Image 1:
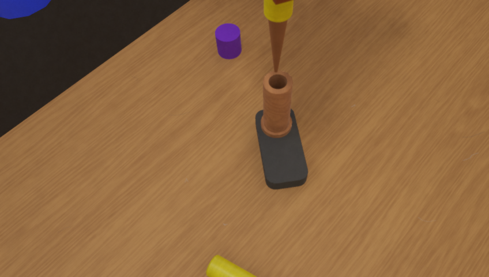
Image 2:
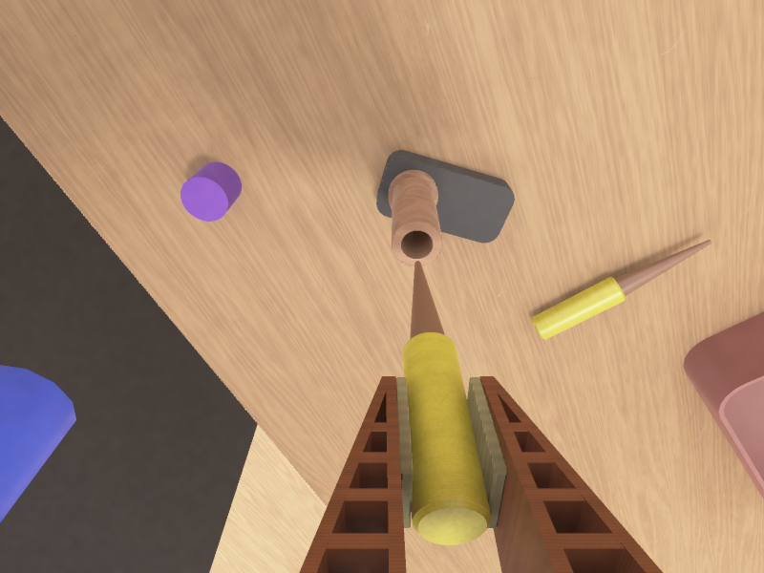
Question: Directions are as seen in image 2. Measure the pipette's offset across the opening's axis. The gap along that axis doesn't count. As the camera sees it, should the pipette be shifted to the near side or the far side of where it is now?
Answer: the near side
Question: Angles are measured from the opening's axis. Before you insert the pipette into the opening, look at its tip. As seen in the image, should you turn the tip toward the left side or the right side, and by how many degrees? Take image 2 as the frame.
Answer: The right side, 1.5 degrees
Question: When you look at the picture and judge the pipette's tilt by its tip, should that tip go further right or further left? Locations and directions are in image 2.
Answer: The tip should go further right.
